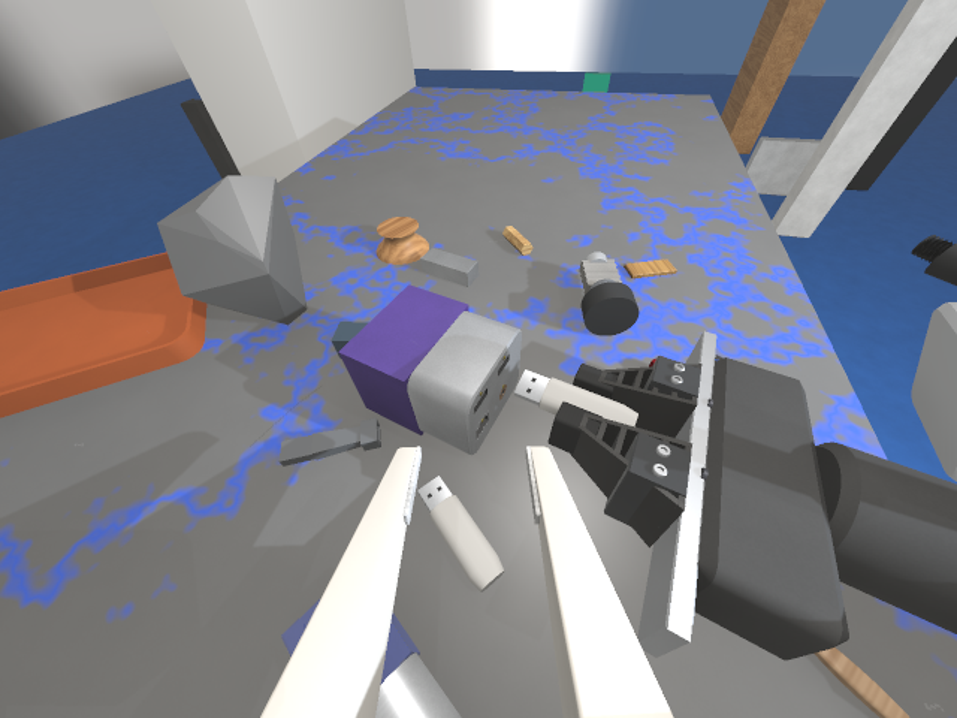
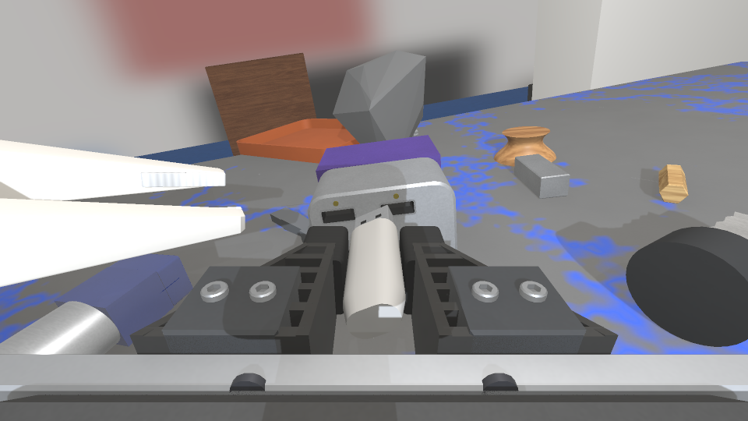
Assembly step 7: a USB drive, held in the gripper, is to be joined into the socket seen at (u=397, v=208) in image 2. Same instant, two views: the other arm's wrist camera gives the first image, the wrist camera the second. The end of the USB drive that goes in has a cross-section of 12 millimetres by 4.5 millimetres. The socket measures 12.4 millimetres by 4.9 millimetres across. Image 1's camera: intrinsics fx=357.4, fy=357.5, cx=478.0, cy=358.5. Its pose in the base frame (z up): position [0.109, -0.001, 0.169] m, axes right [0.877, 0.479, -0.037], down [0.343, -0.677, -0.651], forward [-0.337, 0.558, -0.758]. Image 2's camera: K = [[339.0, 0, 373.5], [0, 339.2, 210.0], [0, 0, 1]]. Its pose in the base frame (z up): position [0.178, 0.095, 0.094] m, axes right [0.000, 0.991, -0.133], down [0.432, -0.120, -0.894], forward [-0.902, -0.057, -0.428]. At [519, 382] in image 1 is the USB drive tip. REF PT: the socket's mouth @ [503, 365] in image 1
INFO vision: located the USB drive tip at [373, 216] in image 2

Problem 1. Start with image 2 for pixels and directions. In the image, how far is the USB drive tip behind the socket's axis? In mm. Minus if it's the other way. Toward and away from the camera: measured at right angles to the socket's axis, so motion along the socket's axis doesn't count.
-3

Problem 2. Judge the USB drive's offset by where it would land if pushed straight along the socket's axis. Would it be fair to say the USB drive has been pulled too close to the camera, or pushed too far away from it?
pulled

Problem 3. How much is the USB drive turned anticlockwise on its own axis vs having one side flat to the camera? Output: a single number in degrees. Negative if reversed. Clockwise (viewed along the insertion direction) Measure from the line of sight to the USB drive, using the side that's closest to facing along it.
+25.1

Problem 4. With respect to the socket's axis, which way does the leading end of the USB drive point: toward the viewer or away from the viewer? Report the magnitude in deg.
0.0 degrees

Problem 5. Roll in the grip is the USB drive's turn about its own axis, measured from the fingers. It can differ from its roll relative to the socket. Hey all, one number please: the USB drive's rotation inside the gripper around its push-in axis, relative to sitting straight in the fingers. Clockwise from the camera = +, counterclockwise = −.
-25.1°

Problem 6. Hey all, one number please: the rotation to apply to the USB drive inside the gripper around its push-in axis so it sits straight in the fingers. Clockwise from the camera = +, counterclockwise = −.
25.1°

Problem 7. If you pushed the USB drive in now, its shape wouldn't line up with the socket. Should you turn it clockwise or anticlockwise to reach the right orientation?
Turn it clockwise.

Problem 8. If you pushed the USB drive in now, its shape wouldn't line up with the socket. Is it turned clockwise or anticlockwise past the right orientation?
It's turned anticlockwise past it.

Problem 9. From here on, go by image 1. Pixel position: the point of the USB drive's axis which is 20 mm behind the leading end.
[563, 399]

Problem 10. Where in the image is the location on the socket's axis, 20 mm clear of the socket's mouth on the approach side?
[543, 380]

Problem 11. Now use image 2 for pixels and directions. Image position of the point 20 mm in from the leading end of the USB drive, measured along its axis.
[373, 248]

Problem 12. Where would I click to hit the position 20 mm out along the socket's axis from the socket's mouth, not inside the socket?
[401, 235]

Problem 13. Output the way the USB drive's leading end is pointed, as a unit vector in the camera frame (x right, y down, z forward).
[0.00, -0.43, 0.90]

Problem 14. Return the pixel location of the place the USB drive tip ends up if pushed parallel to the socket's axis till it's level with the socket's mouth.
[373, 202]

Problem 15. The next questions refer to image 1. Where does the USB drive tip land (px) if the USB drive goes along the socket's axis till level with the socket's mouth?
[495, 372]
